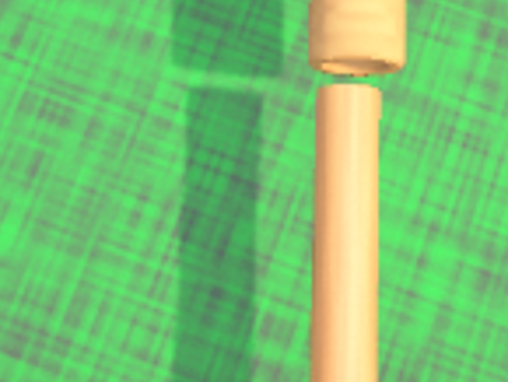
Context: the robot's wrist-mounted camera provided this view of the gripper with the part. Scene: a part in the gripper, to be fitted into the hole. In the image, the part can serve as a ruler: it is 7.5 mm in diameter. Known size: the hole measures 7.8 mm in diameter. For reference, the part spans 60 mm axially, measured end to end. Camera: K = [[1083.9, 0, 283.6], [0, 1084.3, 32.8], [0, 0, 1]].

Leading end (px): [347, 90]
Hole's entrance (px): [355, 67]
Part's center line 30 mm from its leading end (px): [343, 353]
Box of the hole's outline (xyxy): [322, 60, 388, 74]
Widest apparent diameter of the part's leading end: 63 px
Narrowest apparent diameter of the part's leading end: 12 px
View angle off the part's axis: 79 deg
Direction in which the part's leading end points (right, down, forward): [0.03, -0.97, 0.24]
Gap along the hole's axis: 2.7 mm
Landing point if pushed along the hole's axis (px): [348, 68]
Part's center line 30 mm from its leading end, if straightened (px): [343, 353]

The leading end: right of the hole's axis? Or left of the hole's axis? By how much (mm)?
Left, 0.9 mm

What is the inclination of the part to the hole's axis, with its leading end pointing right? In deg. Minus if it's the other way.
0

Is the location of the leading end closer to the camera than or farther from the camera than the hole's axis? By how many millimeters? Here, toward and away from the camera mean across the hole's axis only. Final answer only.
Farther, 0.8 mm

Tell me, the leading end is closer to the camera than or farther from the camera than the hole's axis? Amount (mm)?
Farther, 0.8 mm

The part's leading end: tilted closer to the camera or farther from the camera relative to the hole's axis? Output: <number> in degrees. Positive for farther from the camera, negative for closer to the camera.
0
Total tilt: 0 deg
